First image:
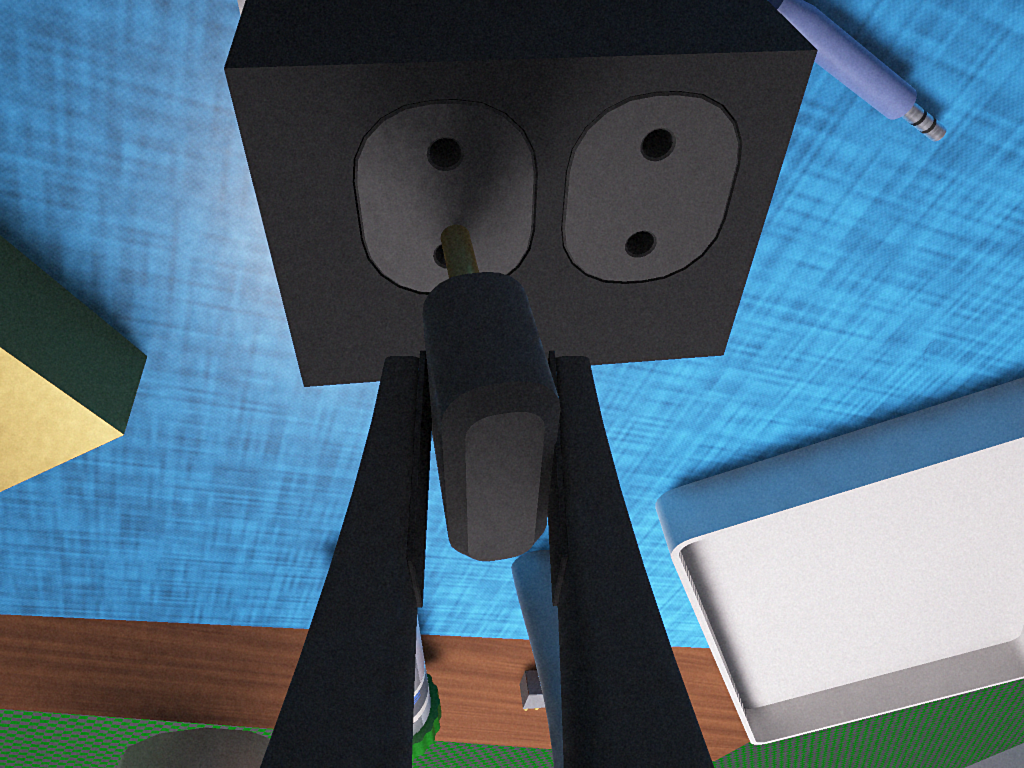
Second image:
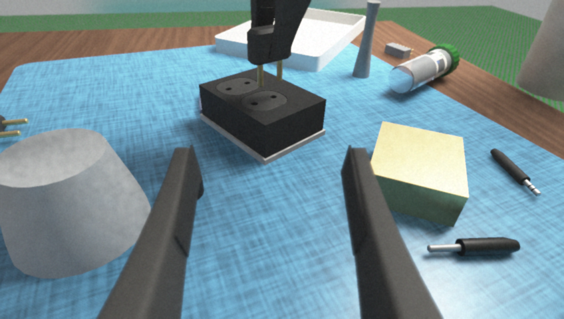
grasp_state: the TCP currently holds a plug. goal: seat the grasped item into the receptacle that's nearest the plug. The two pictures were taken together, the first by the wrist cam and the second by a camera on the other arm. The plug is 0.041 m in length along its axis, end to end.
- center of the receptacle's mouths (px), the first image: (447, 207)
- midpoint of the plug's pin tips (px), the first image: (456, 283)
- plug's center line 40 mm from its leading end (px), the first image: (502, 492)
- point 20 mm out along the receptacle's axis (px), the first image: (457, 283)
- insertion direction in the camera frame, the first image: [-0.13, -0.71, 0.69]
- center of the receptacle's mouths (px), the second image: (264, 100)
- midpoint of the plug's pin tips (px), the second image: (270, 83)
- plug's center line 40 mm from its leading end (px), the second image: (270, 27)
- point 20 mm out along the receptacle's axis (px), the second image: (263, 75)
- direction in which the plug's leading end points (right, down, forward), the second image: [-0.01, 0.84, 0.54]
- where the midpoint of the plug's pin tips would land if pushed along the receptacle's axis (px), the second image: (270, 97)
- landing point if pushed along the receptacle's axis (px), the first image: (450, 240)
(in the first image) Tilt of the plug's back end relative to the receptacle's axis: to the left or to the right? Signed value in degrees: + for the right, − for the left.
3
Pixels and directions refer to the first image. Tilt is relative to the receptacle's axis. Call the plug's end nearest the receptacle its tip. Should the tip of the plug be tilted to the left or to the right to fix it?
The tip should be tilted to the right.
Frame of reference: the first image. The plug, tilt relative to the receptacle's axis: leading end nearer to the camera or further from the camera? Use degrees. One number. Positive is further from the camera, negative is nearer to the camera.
-2
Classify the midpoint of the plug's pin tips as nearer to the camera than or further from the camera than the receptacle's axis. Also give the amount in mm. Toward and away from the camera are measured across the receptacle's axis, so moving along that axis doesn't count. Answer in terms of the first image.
further, 6 mm
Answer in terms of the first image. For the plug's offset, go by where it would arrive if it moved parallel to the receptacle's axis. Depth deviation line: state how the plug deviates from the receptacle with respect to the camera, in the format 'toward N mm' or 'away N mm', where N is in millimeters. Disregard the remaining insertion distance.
away 6 mm
